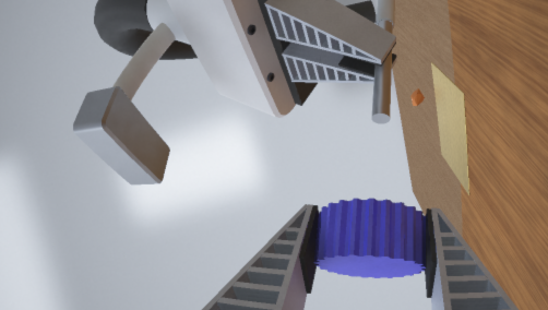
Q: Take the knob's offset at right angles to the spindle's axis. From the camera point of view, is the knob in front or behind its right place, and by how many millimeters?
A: In front, 9.8 mm
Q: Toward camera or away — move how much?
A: 9.8 mm away from the camera.
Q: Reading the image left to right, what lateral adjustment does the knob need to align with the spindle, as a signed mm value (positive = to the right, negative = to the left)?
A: +1.4 mm
